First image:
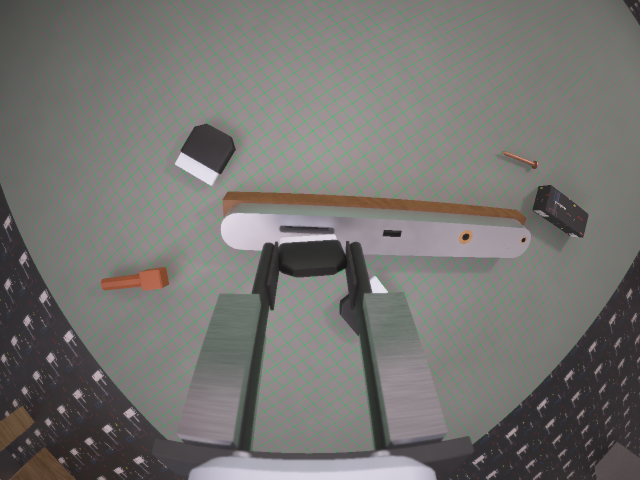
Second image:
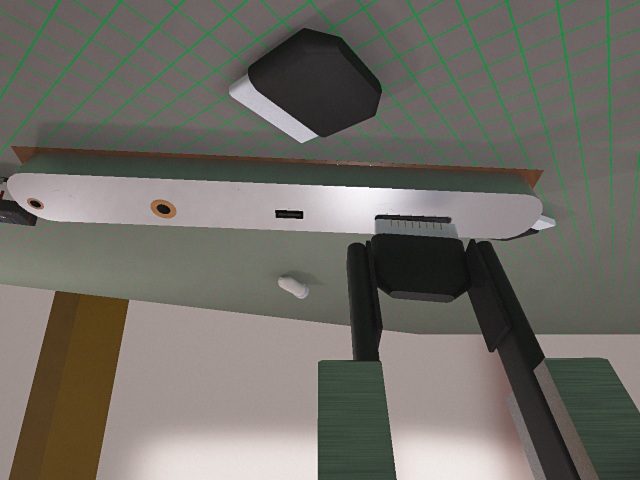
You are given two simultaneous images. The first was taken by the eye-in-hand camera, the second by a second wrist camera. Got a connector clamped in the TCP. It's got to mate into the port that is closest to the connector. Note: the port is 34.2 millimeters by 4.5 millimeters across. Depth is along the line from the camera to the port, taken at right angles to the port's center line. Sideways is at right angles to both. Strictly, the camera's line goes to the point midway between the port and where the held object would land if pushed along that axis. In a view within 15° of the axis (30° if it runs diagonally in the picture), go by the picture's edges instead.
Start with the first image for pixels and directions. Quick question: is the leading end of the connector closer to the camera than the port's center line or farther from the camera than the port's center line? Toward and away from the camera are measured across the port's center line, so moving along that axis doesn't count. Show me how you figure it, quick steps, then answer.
The first image: leading end at (308, 238), port at (306, 229)
The second image: leading end at (414, 224), port at (413, 219)
Let g be the gap along the axis, d the offset away from the first image's camera, and s the offset to the right in the first image
s ≈ 0.9 mm
In the first image it looks 5.3 mm out along the axis: 0.48 g + 0.88 d = 5.3
In the second image it looks 2.2 mm out along the axis: 0.7 g - 0.66 d - 0.25 s = 2.2
Solving: g = 6.0 mm, d = 2.7 mm
Answer: farther

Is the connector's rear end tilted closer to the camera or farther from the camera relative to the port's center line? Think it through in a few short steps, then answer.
Leading end at (308, 238)
30 mm back along its center line: (313, 265)
If it were straight, that would be at (308, 267)
The difference has a component of 1.6 px closer to the camera
At about 1.55 px/mm, that's 1.6 / 1.55 = 1.0 mm
Its rear end leans asin(1.0 / 30) = 2° that way, so its leading end points farther from the camera
Answer: closer

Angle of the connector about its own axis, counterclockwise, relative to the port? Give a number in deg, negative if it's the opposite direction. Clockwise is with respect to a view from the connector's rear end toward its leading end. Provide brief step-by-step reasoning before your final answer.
Across its leading end, its midline runs from (280, 240) to (335, 237)
Matched to the port, that would run from (280, 238) to (335, 238)
So it's rolled about 3° counterclockwise
Answer: 3

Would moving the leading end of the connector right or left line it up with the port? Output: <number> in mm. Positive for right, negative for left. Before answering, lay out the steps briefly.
Leading end at (308, 238), port at (306, 229)
Gap along the axis ≈ 6.1 mm
Pushed straight in, it lands at (308, 233)
Its miss has a component of 1.4 px right
Scale that way ≈ 1.6 px/mm
Offset = 1.4 / 1.6 = 0.9 mm
Answer: -0.9

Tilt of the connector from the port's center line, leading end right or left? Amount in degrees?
left, 6 degrees

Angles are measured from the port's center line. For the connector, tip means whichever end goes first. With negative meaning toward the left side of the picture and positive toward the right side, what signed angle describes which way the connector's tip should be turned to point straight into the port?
+6°
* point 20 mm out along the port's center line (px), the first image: (306, 246)
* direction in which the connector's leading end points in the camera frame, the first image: [-0.13, -0.47, 0.87]
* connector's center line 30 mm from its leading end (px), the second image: (420, 282)
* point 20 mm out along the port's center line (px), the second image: (421, 253)
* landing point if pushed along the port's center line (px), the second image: (412, 214)

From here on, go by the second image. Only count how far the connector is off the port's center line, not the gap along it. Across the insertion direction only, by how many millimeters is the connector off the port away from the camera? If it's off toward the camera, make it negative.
-2.9 mm
